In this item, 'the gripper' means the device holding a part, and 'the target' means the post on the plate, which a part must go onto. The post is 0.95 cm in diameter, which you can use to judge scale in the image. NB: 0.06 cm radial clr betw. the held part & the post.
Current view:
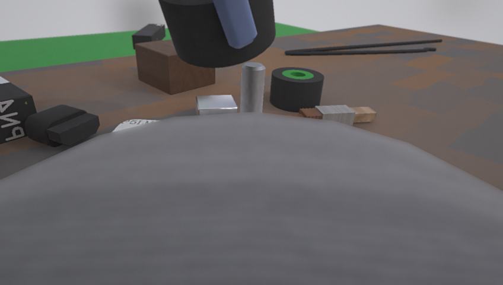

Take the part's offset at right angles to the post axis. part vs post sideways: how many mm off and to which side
11 mm, left
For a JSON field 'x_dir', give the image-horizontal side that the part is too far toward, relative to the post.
left
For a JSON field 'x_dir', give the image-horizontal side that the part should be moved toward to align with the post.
right
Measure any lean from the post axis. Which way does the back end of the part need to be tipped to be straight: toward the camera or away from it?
The back end needs to be tipped away from the camera.
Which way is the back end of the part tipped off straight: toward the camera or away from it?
The back end is tipped toward the camera.
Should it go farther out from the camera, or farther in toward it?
Farther out from the camera, 9 mm.
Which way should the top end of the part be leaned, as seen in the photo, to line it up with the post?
Right
